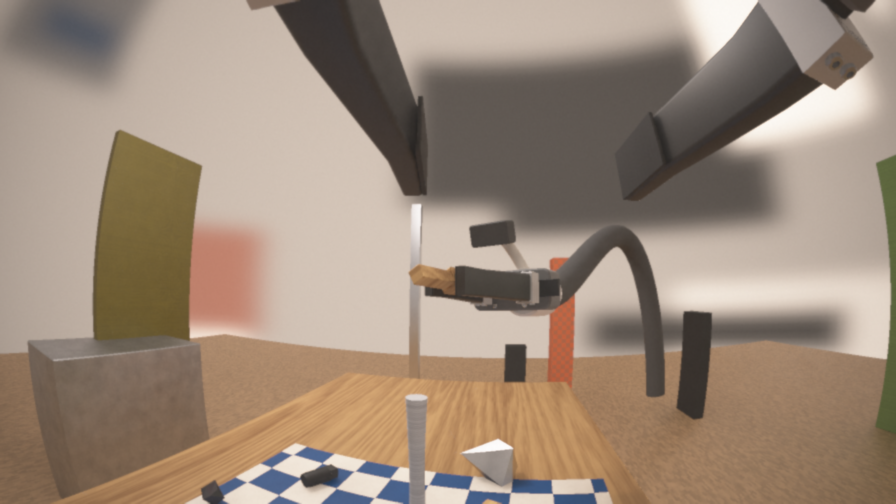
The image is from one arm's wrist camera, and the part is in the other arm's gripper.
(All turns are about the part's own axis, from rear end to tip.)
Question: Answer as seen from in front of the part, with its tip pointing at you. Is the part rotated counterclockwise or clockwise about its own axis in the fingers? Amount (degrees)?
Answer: counterclockwise, 30°
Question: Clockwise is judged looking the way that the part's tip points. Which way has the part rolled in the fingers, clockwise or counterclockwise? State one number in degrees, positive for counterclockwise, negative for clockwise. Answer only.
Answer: -30
